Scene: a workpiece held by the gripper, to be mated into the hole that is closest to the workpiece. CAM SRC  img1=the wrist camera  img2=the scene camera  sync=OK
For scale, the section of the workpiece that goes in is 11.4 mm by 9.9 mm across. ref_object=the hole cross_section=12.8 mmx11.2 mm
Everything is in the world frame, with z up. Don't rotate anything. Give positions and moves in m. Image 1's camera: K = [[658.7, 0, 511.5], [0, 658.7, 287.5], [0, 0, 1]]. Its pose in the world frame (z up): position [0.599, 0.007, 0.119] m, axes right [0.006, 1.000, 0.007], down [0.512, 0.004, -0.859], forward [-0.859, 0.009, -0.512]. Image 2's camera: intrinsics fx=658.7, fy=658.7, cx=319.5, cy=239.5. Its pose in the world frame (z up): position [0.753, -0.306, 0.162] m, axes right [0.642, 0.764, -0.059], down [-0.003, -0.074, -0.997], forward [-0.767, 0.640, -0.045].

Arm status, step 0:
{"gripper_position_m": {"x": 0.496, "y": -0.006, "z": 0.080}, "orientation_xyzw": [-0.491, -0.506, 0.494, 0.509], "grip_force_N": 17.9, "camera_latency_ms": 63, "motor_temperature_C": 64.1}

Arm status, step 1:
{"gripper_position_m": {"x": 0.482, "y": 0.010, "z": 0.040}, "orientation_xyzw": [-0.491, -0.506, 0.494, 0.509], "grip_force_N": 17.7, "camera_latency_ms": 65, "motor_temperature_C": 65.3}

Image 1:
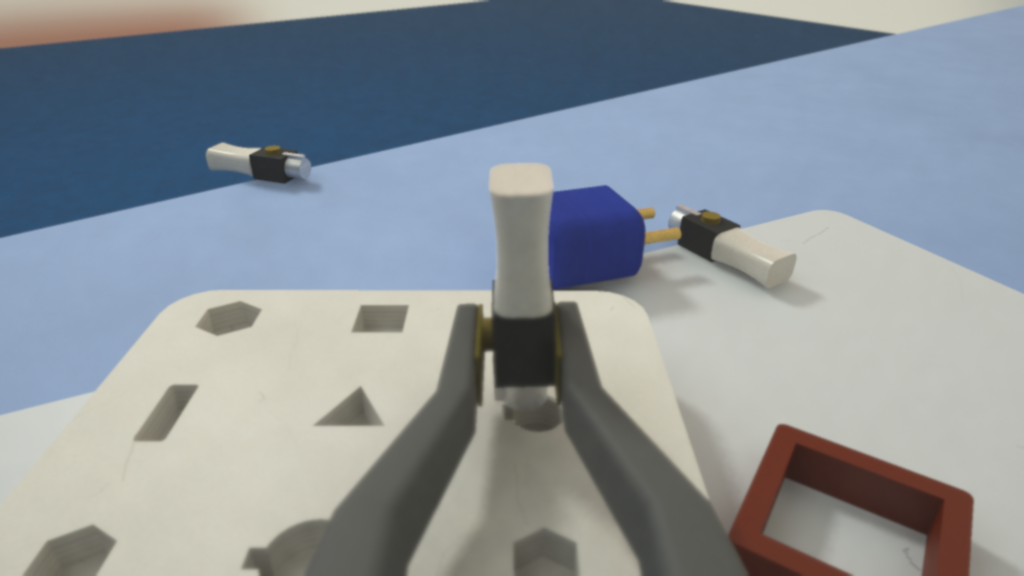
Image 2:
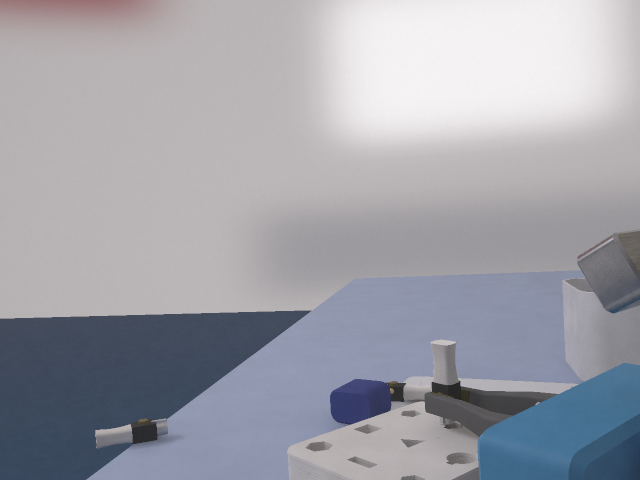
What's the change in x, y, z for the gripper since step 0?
{"x": -0.014, "y": 0.016, "z": -0.040}
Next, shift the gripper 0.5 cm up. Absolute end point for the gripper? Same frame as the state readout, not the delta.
{"x": 0.482, "y": 0.010, "z": 0.045}
